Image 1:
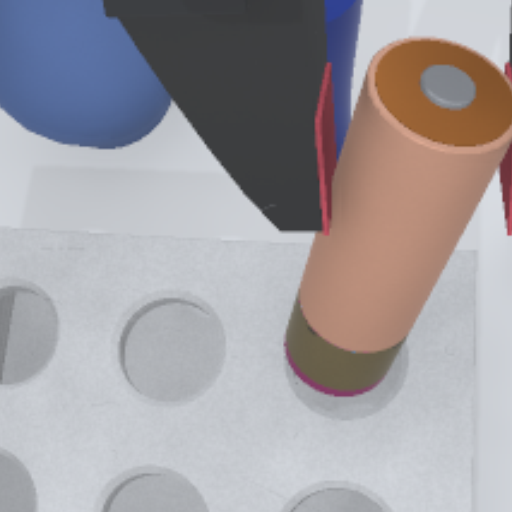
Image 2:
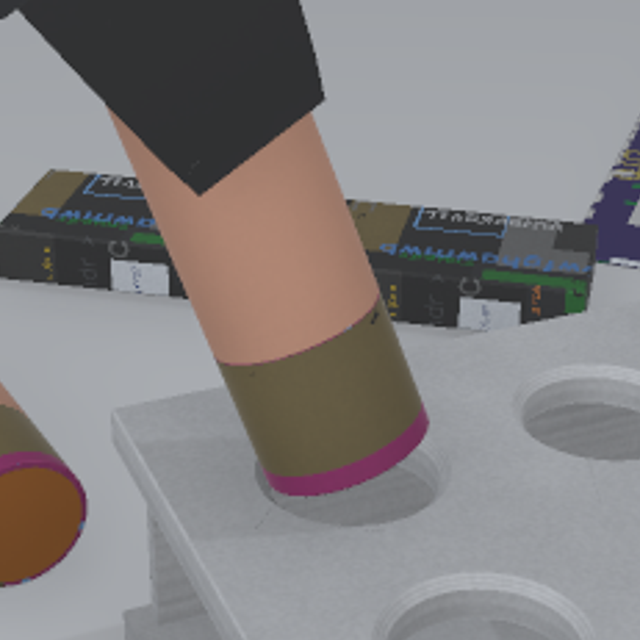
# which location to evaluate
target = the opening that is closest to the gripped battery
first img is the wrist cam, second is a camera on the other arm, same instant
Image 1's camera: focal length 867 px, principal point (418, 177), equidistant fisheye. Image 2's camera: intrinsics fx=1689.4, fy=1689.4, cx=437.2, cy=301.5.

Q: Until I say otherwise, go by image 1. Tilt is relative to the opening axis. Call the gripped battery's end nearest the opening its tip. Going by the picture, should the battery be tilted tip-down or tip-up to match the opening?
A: tip-up
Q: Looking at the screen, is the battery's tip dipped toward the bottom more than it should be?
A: Yes
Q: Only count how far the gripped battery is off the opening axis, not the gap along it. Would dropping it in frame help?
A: Yes
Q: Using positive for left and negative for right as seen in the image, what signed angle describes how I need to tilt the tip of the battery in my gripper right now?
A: -14°
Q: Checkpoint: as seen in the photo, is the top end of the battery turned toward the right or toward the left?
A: right
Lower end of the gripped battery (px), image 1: (338, 348)
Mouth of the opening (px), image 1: (346, 358)
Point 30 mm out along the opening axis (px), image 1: (335, 320)
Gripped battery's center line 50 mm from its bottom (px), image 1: (406, 186)
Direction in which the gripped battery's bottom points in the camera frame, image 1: [-0.27, 0.62, 0.73]
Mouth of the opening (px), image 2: (353, 468)
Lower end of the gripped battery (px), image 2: (348, 450)
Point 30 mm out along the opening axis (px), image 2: (356, 250)
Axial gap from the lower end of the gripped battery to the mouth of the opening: 4 mm
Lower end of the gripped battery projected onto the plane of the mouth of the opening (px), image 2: (348, 476)
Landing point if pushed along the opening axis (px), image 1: (339, 352)
